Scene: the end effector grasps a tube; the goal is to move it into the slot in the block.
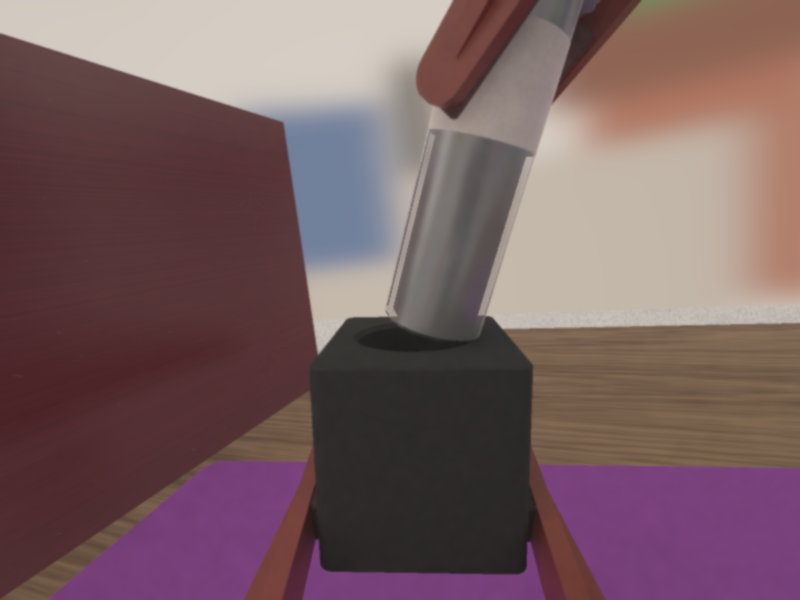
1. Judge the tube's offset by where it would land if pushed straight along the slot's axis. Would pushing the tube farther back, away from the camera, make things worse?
No

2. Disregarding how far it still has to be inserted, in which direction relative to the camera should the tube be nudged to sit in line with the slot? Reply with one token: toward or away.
away

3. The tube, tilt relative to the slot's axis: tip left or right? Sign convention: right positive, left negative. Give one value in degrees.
-15

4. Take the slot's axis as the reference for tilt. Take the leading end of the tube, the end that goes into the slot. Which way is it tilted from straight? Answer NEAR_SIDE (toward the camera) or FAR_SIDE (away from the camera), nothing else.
FAR_SIDE

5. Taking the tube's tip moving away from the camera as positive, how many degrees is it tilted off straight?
6°
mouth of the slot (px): (414, 334)
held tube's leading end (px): (431, 324)
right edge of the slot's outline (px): (469, 334)
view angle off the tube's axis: 72°
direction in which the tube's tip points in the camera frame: [-0.23, 0.93, 0.27]
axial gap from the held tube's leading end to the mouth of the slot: 2.8 mm
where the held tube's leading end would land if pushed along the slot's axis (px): (431, 336)
